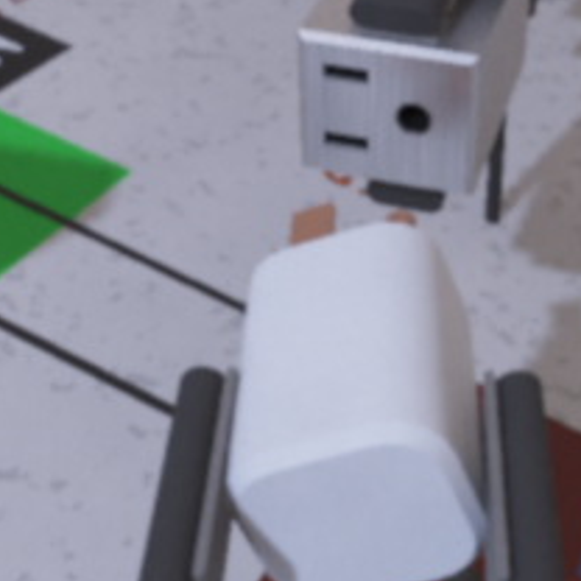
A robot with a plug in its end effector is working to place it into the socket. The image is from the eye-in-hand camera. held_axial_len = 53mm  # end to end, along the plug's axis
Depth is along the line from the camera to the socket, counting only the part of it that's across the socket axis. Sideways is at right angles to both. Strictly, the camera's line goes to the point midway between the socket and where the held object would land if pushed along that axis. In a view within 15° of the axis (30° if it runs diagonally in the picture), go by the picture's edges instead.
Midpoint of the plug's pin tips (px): (362, 231)
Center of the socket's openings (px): (377, 113)
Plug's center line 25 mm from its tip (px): (360, 352)
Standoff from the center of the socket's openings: 20.2 mm
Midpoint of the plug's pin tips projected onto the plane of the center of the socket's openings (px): (399, 157)
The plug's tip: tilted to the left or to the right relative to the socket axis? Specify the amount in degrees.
16 deg left
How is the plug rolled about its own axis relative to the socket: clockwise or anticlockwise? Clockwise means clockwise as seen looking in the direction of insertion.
Anticlockwise
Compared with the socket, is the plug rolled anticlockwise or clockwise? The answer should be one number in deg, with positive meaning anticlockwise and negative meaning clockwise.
20
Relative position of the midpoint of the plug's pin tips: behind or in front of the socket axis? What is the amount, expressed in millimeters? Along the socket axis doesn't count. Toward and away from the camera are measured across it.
5.6 mm behind
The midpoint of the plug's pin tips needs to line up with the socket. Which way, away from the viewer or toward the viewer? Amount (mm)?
5.6 mm toward
